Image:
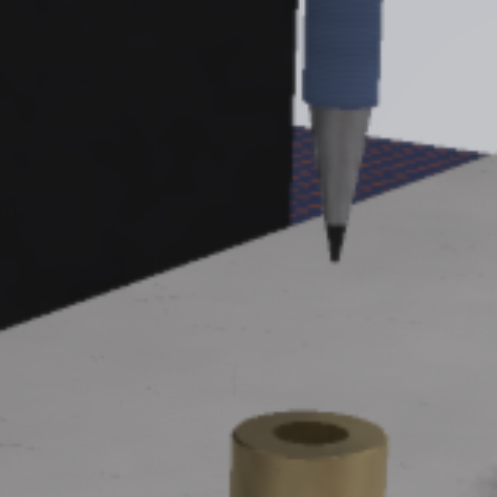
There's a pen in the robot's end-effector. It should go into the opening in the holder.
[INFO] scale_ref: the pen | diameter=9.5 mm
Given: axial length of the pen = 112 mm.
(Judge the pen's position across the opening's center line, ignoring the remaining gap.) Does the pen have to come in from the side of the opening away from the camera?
No

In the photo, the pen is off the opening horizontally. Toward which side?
The right side
